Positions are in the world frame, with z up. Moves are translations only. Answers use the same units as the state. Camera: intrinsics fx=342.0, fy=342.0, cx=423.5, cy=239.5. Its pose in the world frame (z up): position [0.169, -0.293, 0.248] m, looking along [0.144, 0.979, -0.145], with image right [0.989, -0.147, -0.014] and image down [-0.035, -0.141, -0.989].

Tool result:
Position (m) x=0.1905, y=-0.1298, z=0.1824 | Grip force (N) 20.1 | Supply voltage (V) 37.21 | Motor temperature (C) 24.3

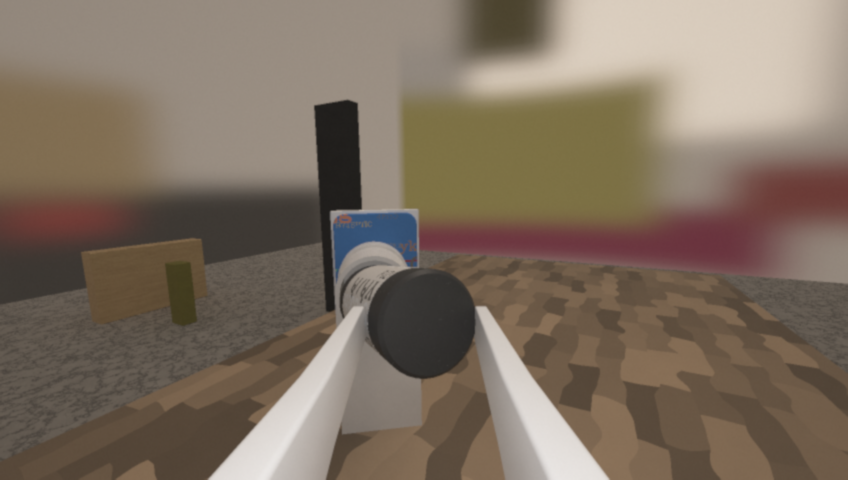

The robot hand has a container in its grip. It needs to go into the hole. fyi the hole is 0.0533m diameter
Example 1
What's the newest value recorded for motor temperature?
24.3 C
